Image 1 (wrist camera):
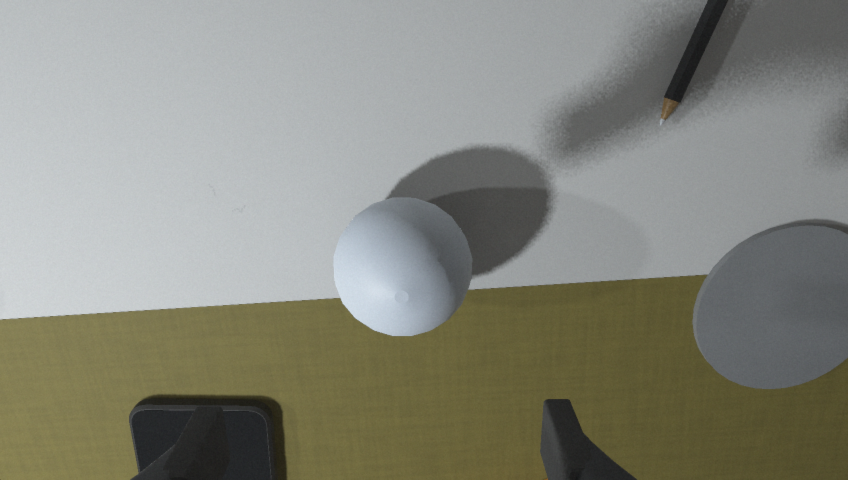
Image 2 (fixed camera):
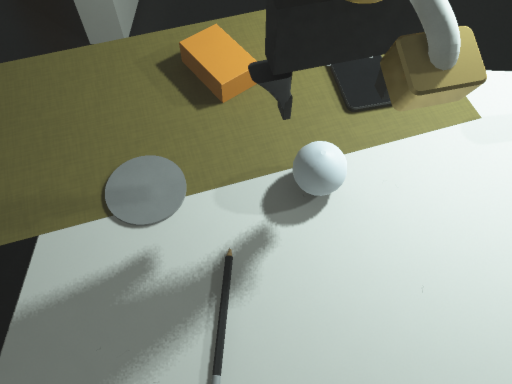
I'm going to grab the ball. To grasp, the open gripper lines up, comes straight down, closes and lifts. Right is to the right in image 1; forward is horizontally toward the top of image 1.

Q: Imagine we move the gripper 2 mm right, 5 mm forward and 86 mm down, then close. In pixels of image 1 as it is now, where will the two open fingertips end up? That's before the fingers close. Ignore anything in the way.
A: (296, 281) and (503, 277)

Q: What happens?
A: It's held firmly, and lifts cleanly.

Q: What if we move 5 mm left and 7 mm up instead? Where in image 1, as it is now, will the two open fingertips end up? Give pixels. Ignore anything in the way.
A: (200, 450) and (528, 443)

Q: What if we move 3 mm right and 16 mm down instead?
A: (254, 397) and (540, 391)

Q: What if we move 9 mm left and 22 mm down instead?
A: (218, 385) and (496, 379)

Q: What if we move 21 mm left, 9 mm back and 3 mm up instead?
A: (147, 467) and (460, 460)
